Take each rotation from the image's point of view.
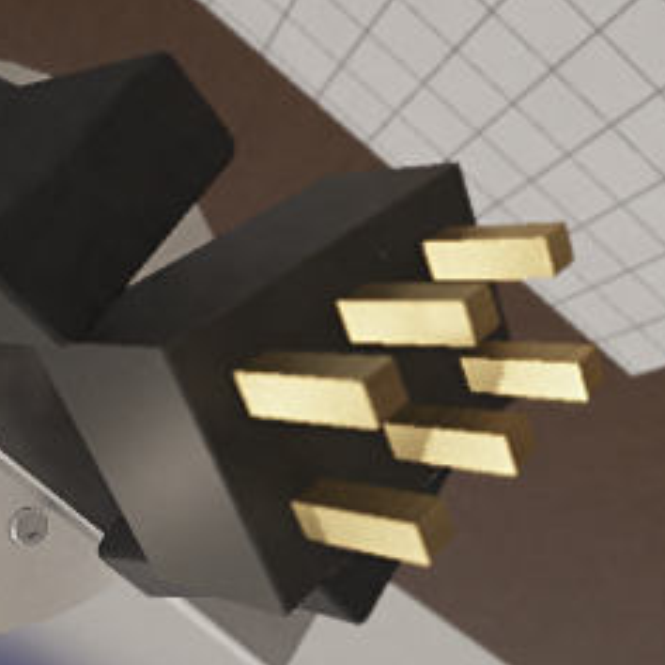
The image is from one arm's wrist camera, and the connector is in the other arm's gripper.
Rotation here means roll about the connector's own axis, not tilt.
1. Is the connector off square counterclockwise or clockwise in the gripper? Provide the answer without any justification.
clockwise
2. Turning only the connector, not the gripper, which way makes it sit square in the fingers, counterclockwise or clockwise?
counterclockwise
